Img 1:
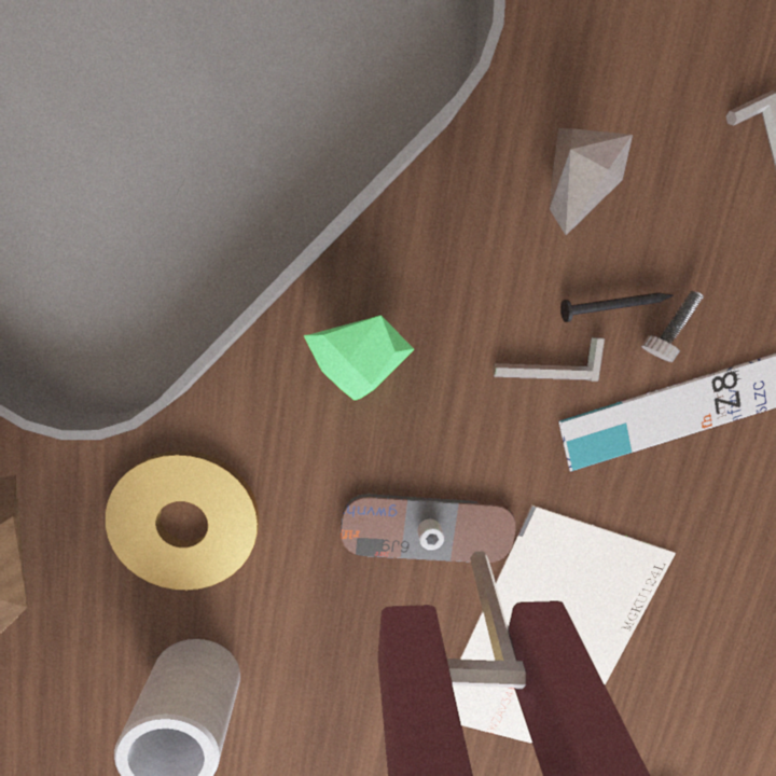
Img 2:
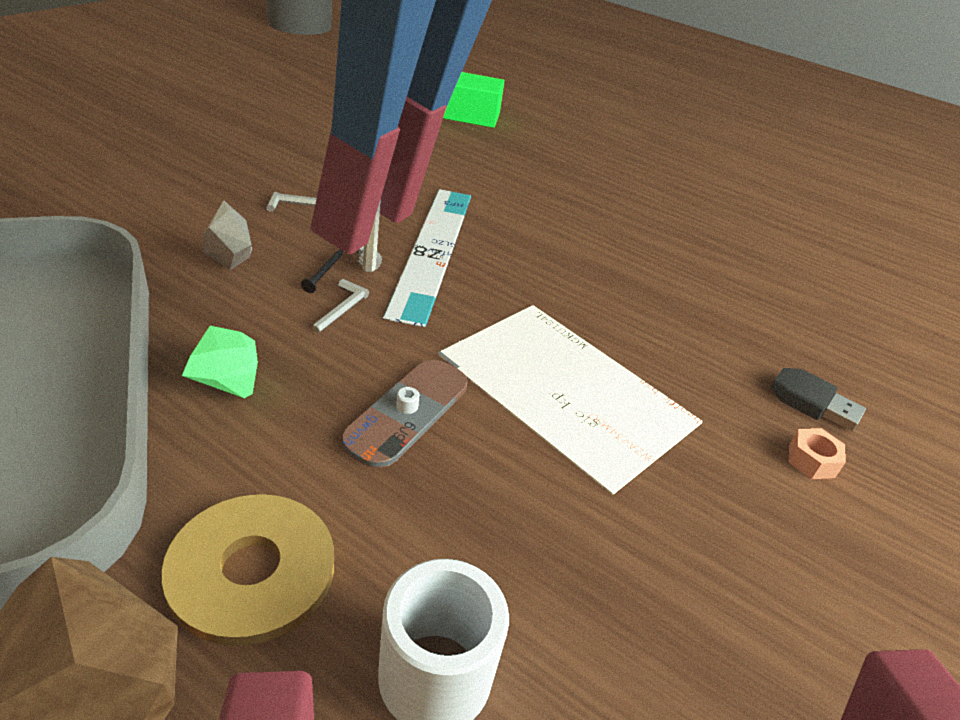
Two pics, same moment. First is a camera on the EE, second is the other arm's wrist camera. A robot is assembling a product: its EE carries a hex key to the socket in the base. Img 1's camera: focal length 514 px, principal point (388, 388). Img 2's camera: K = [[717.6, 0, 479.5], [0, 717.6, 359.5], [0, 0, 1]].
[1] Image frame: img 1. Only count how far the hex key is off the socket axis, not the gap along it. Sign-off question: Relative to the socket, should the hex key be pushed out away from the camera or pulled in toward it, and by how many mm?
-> Out away from the camera, 17 mm

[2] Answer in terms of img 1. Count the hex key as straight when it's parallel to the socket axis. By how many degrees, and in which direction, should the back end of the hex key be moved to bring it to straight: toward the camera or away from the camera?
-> 3°, toward the camera

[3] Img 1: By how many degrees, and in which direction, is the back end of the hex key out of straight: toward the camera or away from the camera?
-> 3°, away from the camera

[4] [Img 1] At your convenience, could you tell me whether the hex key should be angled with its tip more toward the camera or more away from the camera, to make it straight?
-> Away

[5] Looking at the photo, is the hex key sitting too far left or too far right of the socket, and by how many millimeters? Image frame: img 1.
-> Too far right, 10 mm

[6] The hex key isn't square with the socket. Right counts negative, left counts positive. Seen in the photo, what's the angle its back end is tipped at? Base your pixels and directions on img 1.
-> 6°

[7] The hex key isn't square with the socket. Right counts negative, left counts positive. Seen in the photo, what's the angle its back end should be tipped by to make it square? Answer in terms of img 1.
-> -6°
